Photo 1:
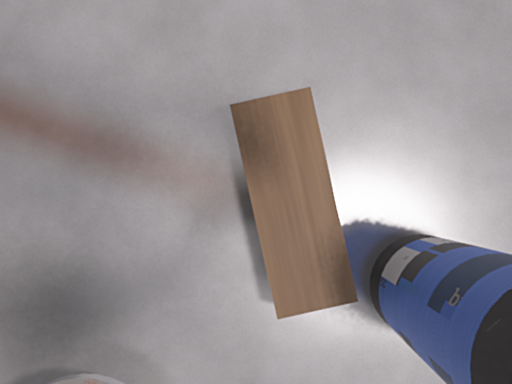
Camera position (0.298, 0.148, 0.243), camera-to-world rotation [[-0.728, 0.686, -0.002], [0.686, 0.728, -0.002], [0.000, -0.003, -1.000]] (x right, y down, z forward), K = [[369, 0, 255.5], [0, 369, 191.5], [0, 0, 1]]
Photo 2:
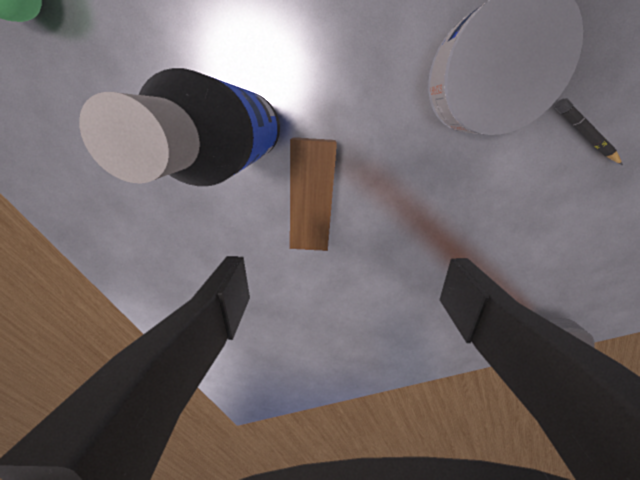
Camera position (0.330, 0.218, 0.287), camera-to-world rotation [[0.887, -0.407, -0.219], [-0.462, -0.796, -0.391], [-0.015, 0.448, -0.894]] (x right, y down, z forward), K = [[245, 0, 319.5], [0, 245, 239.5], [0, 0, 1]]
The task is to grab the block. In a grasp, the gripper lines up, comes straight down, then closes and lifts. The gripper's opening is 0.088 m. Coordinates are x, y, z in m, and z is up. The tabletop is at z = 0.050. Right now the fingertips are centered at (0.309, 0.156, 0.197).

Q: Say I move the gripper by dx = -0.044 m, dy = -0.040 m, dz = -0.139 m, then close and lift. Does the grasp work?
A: Yes.

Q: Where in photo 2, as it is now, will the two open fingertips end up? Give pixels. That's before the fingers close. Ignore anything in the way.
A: (272, 244) and (355, 245)
